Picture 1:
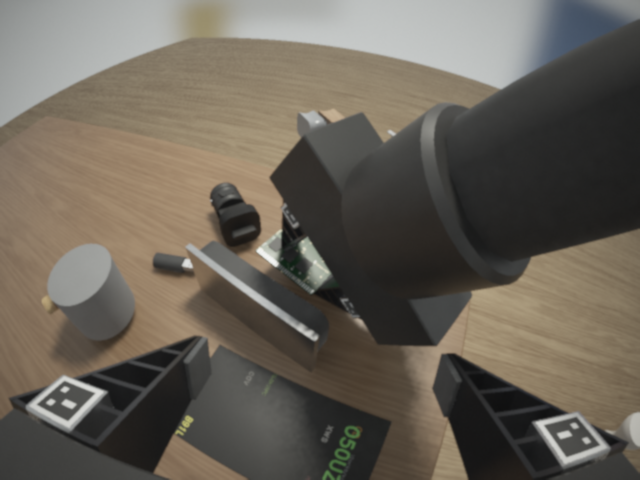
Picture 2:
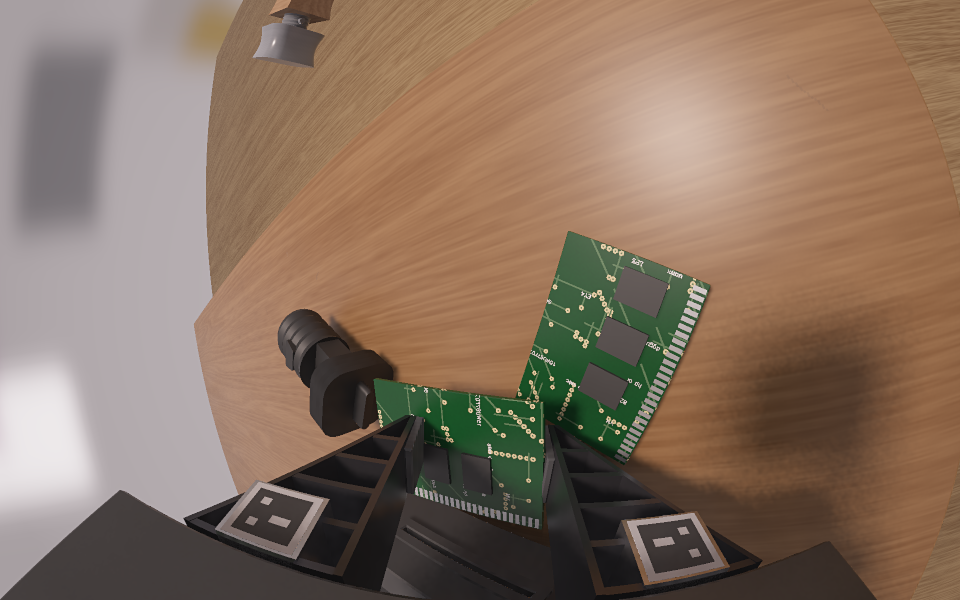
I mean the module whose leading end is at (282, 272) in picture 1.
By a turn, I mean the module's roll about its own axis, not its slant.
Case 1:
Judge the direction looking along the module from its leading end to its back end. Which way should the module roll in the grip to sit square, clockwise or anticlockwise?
clockwise
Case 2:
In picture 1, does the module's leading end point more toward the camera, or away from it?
toward
